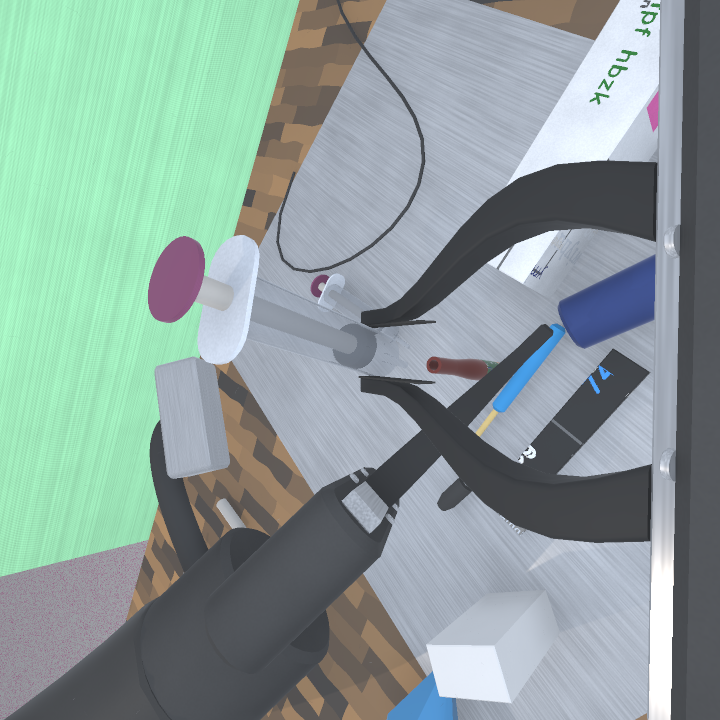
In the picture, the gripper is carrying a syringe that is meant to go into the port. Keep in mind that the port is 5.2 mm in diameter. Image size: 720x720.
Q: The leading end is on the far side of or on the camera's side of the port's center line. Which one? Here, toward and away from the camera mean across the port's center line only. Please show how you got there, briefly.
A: Leading end at (405, 365), port at (433, 365)
Gap along the axis ≈ 29.8 mm
Pushed straight in, it lands at (439, 368)
Its miss has a component of 6.1 px towards the camera
Scale that way ≈ 1.81 px/mm
Offset = 6.1 / 1.81 = 3.4 mm
Answer: Camera's side

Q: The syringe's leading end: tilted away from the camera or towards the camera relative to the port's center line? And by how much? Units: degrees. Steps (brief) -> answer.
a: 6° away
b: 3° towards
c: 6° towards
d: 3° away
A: Leading end at (405, 365)
50 mm back along its center line: (331, 337)
If it were straight, that would be at (323, 356)
The difference has a component of 4.7 px towards the camera
At about 2.09 px/mm, that's 4.7 / 2.09 = 2.2 mm
Its rear end leans asin(2.2 / 50) = 3° that way, so its leading end points away from the camera
Answer: d

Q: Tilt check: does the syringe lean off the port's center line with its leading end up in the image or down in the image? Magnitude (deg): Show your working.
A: Leading end at (405, 365)
50 mm back along its center line: (331, 337)
If it were straight, that would be at (323, 356)
The difference has a component of 19.9 px up in the image
At about 2.92 px/mm, that's 19.9 / 2.92 = 6.8 mm
Its rear end leans asin(6.8 / 50) = 8° that way, so its leading end points down in the image
Answer: 8° down

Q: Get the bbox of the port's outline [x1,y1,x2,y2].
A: [429, 359, 438, 370]

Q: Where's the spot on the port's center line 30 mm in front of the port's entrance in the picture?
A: (398, 361)

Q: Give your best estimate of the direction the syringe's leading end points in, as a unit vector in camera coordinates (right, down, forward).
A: [0.58, 0.20, 0.79]
